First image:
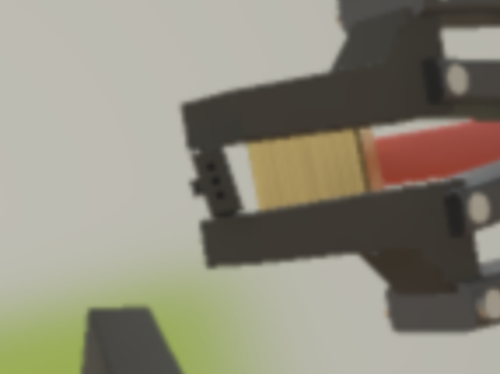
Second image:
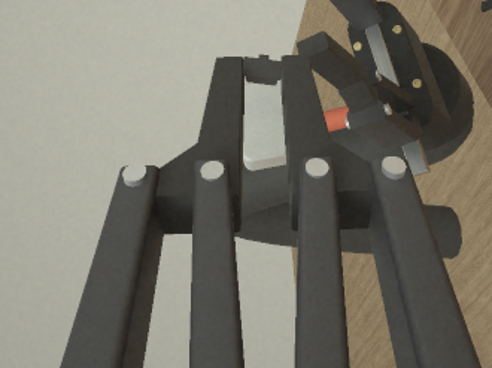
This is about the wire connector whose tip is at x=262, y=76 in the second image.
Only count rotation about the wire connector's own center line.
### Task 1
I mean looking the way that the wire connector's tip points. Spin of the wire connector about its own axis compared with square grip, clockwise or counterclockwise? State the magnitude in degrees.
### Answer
8.8° clockwise
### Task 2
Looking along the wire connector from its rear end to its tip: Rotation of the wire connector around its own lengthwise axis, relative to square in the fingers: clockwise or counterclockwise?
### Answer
clockwise
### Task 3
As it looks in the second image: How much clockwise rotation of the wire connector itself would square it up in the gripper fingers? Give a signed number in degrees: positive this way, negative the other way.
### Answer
-8.8
